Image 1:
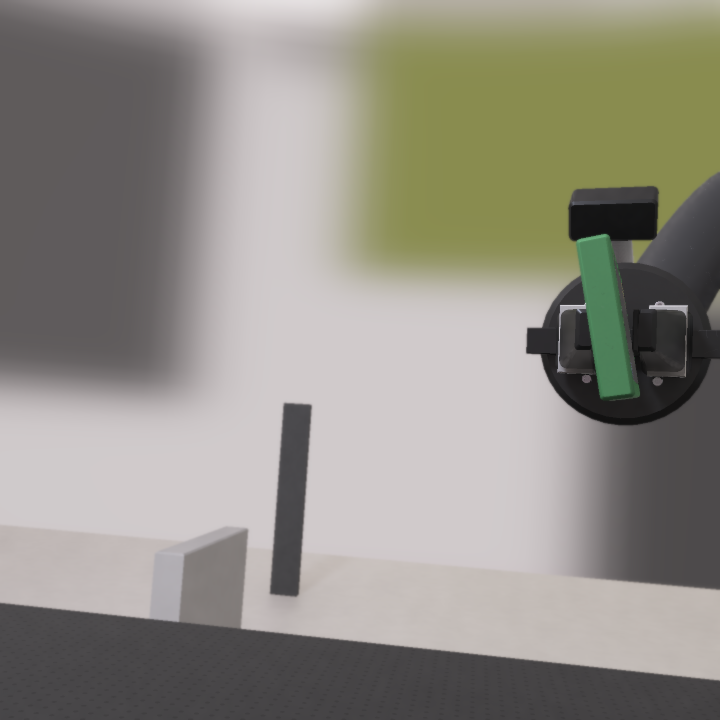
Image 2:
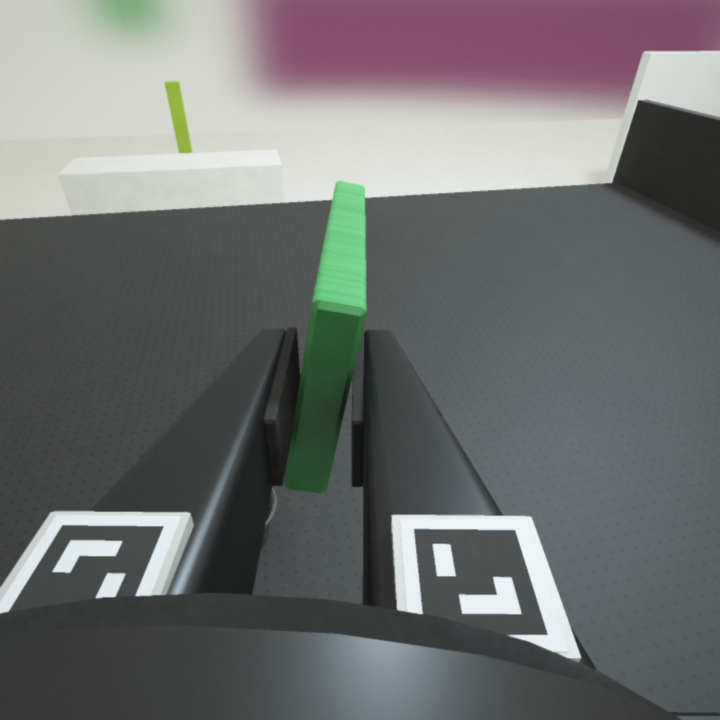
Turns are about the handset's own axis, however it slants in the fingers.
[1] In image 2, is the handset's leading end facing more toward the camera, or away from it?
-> away

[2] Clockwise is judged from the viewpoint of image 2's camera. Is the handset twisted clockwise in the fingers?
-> yes

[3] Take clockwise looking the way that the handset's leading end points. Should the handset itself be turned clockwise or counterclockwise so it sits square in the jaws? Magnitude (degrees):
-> counterclockwise, 10°

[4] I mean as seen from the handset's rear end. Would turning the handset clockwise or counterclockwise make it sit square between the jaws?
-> counterclockwise
